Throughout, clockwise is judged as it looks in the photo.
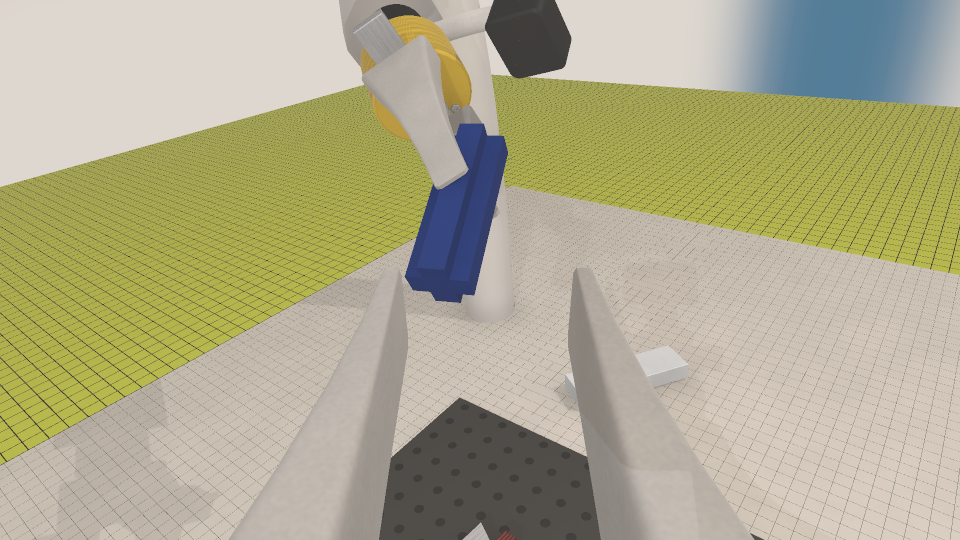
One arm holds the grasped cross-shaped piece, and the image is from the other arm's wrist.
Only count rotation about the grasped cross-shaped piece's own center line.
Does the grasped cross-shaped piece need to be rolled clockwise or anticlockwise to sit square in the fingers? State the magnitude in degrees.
Anticlockwise, 15°
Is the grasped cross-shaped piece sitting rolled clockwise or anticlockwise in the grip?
Clockwise
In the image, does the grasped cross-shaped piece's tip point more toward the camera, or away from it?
Toward
